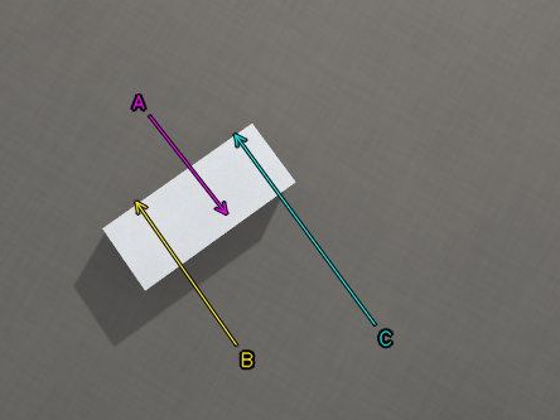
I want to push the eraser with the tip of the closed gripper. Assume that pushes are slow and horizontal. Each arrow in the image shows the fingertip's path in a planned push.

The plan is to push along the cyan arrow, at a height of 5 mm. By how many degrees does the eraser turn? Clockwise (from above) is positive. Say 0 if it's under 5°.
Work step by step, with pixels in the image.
The push goes from (375, 324) to (235, 135).
In the image, it goes mostly up.
The center of mass is at (198, 206).
The push's line passes right of the center of mass.
Pushing up, right of the center of mass, turns it counterclockwise.
Answer: -39
